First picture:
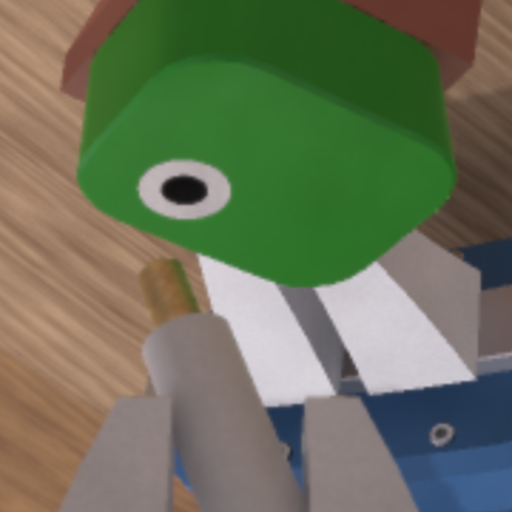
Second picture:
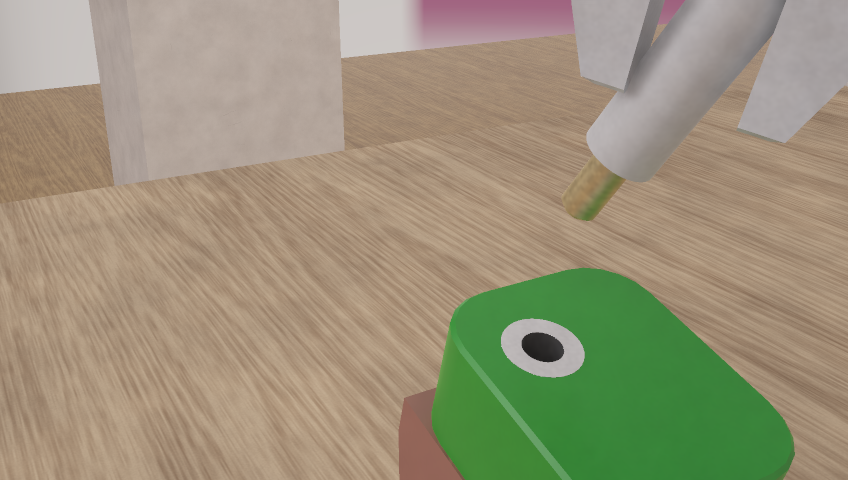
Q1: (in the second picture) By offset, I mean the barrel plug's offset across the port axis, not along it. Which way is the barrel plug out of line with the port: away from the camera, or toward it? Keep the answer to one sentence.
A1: It is out of line away from the camera.

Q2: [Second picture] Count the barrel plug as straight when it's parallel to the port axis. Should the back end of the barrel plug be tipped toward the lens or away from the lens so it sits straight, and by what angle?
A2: Away from the lens, 2.6°

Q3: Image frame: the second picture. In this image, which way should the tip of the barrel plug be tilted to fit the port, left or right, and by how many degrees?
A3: Right, 18.8 degrees
